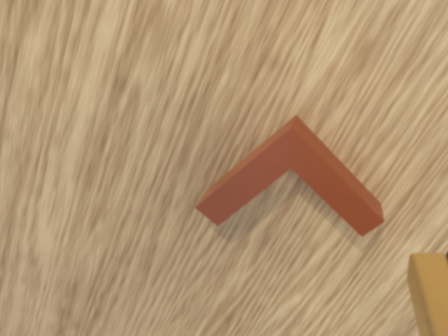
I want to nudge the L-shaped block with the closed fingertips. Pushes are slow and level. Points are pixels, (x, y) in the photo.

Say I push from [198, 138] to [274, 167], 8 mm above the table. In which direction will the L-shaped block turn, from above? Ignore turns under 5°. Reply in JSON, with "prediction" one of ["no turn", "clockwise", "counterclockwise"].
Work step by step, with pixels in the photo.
In the photo, it goes mostly right.
The center of mass is at [294, 178].
The push's line passes through the center of mass.
Pushing right, through the center of mass, slides it with almost no turn.
Answer: {"prediction": "no turn"}
